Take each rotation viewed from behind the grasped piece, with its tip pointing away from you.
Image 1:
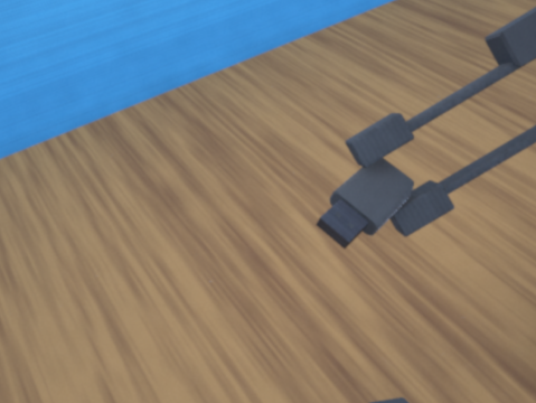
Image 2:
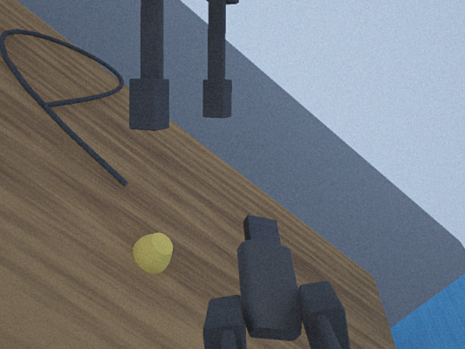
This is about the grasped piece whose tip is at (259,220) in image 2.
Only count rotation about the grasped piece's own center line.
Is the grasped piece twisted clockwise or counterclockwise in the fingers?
Clockwise
